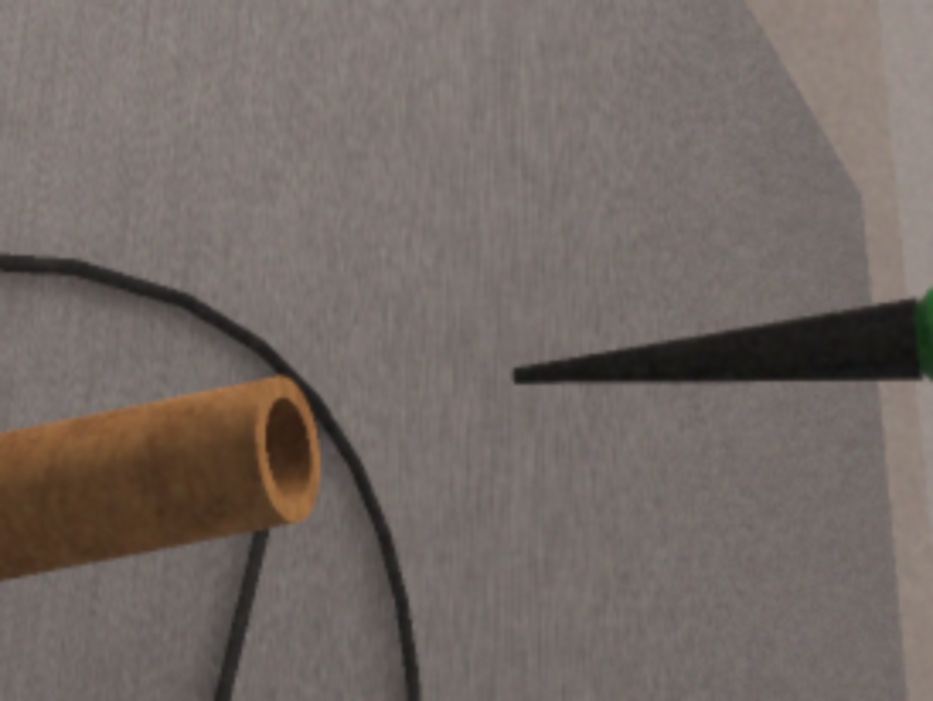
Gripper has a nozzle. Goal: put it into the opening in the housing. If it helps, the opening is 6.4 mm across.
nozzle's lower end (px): (514, 375)
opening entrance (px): (288, 449)
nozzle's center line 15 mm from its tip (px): (740, 355)
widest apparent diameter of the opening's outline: 105 px
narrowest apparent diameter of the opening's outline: 44 px
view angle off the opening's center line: 66 degrees
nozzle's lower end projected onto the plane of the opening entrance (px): (353, 408)
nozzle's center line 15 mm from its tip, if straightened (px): (734, 331)
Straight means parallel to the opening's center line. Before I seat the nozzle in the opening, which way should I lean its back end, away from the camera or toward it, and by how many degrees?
Toward the camera, by 4 degrees.
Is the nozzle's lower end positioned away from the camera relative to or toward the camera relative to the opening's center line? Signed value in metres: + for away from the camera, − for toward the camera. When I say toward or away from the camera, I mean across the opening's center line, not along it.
0.0107
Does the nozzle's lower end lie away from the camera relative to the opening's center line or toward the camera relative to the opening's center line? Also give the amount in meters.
0.0107 m away
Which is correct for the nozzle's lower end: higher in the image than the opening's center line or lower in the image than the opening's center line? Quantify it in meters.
0.0017 m higher
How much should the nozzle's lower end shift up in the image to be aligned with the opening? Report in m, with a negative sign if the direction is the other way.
-0.0017
